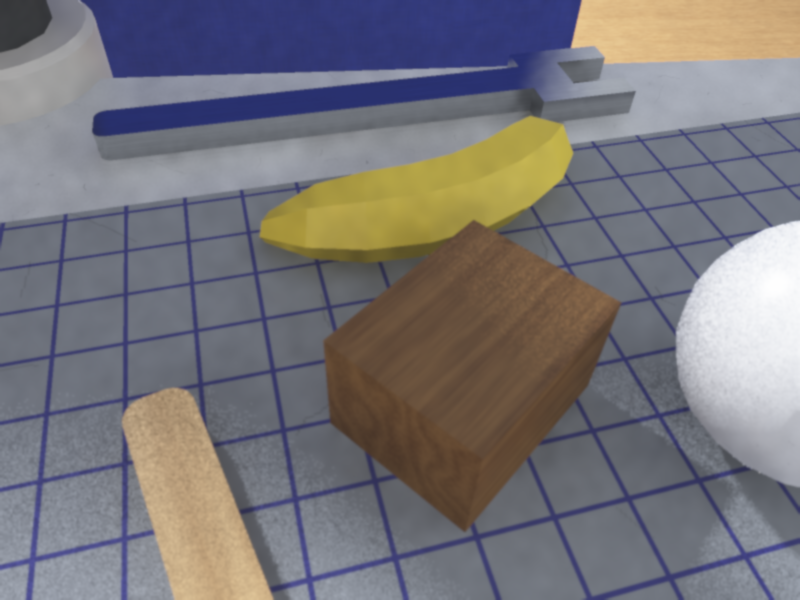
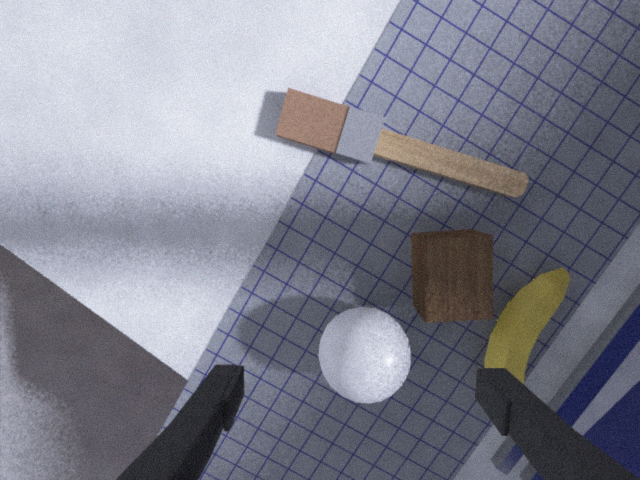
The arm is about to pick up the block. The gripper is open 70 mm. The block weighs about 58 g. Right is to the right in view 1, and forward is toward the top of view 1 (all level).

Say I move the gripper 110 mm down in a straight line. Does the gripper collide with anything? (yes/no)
no
